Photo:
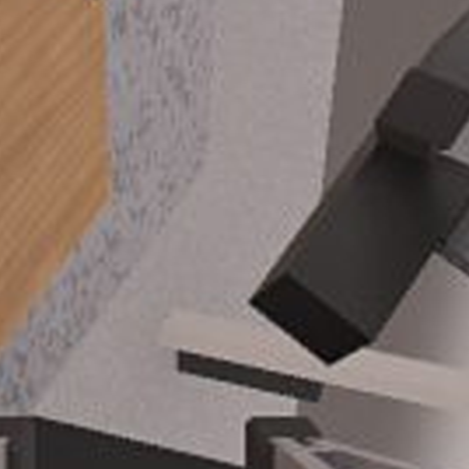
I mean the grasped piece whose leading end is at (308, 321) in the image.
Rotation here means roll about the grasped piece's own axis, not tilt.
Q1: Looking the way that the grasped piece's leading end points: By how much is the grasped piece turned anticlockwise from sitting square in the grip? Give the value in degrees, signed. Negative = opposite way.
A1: 28
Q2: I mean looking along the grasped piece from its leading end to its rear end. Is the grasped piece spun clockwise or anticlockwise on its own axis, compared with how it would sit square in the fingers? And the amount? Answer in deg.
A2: 28° clockwise
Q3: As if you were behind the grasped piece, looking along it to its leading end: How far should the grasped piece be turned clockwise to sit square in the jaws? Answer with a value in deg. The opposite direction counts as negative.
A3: 28
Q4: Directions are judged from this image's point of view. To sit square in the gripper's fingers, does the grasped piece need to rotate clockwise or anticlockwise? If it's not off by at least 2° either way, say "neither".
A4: anticlockwise
